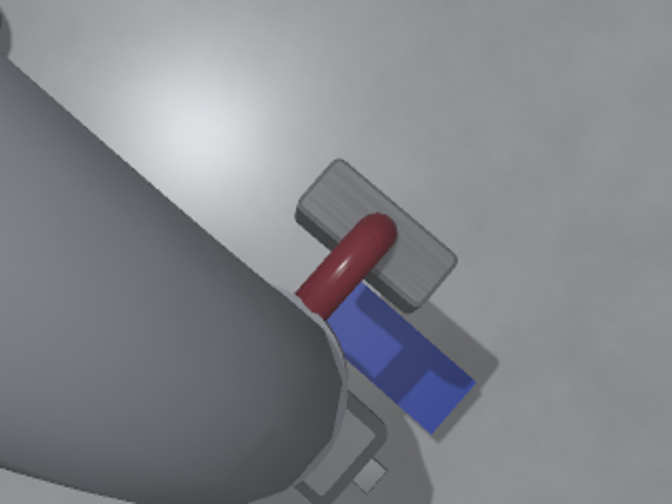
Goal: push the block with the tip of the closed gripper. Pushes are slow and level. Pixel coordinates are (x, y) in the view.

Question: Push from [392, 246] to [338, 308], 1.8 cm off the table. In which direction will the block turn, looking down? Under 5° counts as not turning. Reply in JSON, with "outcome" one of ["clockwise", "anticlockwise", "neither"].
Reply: {"outcome": "anticlockwise"}
